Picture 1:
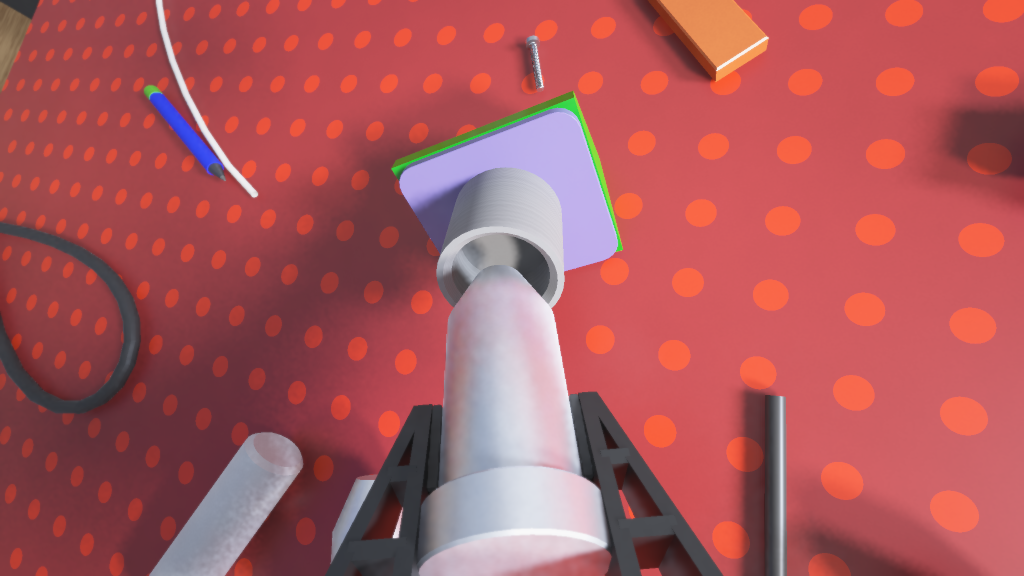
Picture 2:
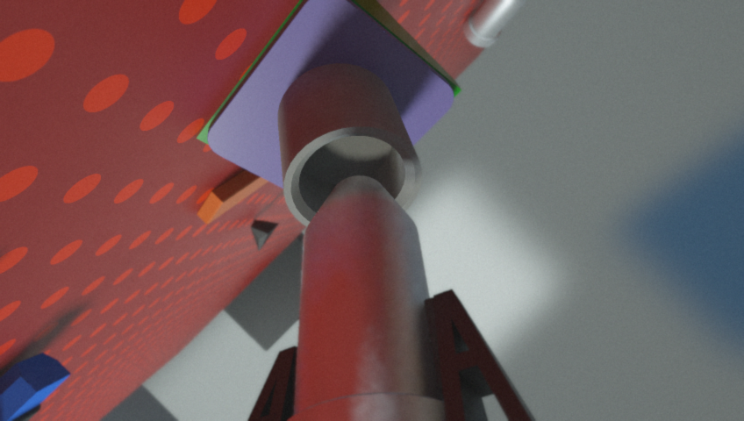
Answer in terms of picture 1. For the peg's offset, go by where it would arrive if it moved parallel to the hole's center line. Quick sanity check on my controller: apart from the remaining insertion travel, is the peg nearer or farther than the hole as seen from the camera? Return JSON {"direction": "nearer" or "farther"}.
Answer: {"direction": "nearer"}
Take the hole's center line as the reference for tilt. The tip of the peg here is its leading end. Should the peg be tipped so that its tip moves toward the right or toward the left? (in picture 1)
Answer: Its tip should move toward the right.
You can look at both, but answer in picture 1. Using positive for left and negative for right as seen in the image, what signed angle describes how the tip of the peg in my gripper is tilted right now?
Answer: 7°
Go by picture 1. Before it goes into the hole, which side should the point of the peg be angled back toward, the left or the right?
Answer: It should be angled back toward the right.
